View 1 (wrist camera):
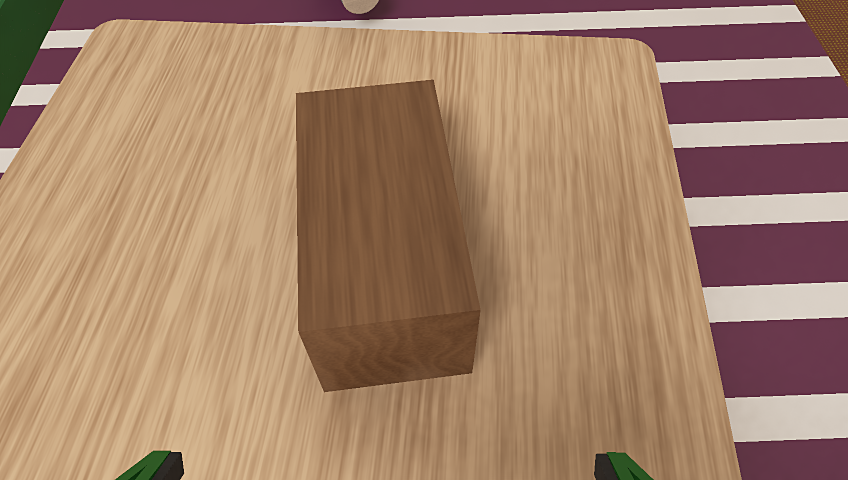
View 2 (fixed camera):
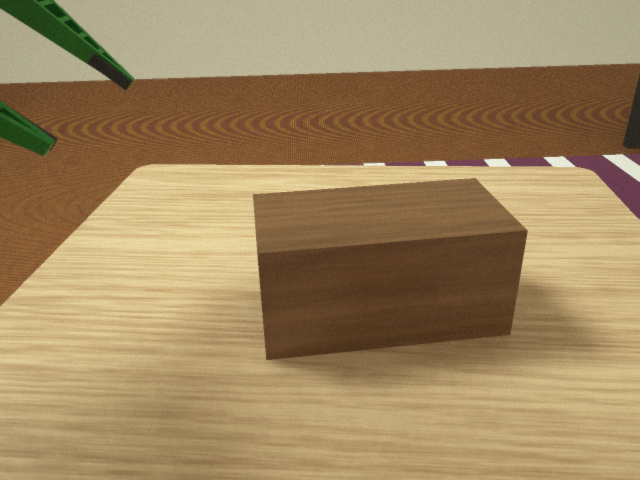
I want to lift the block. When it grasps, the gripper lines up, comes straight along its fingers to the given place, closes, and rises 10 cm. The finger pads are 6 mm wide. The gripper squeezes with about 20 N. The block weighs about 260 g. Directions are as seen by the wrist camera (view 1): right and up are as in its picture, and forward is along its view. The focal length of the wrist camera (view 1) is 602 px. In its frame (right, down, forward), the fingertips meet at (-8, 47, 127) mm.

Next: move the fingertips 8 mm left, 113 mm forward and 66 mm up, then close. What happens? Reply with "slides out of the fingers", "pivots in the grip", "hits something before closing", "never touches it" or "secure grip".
secure grip

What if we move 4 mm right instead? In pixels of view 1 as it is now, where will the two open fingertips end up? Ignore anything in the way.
(203, 461) and (613, 463)
